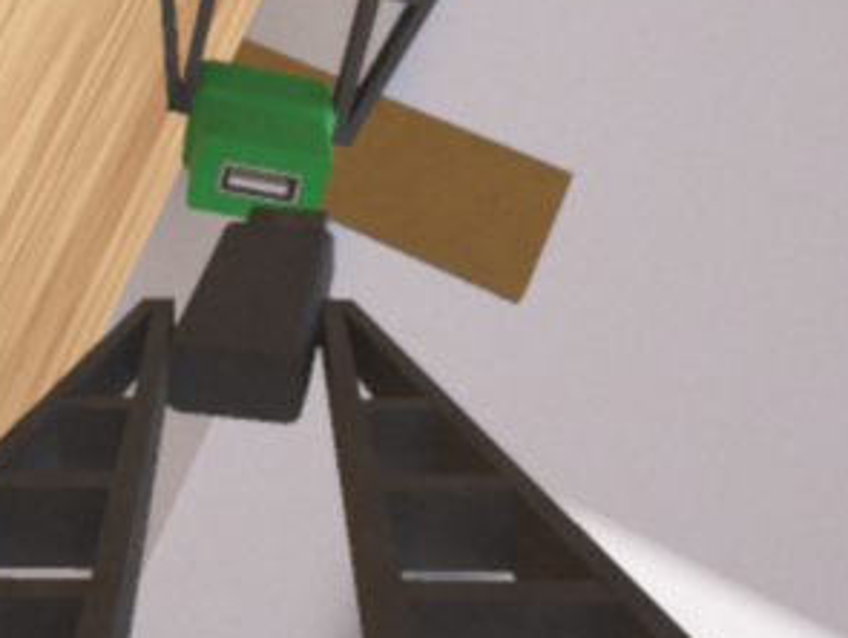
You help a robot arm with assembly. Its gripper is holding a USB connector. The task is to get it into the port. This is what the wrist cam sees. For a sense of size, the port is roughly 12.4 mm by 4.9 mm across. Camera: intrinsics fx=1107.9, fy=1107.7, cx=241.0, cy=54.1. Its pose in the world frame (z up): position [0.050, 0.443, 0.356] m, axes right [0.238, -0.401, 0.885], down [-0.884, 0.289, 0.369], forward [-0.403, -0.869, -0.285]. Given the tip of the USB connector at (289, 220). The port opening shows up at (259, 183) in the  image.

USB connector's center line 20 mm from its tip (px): (270, 275)
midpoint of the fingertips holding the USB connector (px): (247, 323)
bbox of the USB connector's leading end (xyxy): [250, 204, 329, 237]
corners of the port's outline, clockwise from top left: (225, 163), (299, 178), (292, 203), (218, 189)
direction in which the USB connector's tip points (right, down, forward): [0.17, -0.23, 0.96]
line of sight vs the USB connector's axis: 23.1°
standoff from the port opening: 12 mm
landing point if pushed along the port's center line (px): (286, 181)
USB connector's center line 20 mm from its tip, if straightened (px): (296, 301)

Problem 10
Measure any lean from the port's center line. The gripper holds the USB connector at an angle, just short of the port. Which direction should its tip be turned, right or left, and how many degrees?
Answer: Left, 9.4 degrees

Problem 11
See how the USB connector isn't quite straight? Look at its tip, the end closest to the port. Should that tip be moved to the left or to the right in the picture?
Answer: Left

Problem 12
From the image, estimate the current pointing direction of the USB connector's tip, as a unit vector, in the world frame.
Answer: [-0.14, -0.97, -0.21]

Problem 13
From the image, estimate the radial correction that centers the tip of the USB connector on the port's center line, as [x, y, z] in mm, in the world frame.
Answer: [-1.4, 1.8, -3.8]

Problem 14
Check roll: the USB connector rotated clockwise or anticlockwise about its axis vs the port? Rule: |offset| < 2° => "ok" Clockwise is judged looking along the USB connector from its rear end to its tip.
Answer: anticlockwise

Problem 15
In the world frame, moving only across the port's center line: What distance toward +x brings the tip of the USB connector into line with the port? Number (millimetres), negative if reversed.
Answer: -1

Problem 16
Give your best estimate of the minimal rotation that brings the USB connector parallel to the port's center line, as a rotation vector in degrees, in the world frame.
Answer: [13, -3, 8]

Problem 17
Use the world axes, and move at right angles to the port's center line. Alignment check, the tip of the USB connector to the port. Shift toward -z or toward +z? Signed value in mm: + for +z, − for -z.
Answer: -4

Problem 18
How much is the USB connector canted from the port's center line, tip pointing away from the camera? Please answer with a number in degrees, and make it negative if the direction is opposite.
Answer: 11.7

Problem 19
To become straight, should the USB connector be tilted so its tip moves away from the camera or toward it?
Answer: It should be tilted so its tip moves toward the camera.

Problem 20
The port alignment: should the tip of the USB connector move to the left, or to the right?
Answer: left

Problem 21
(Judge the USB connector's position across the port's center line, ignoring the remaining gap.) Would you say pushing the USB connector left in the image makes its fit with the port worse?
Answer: No
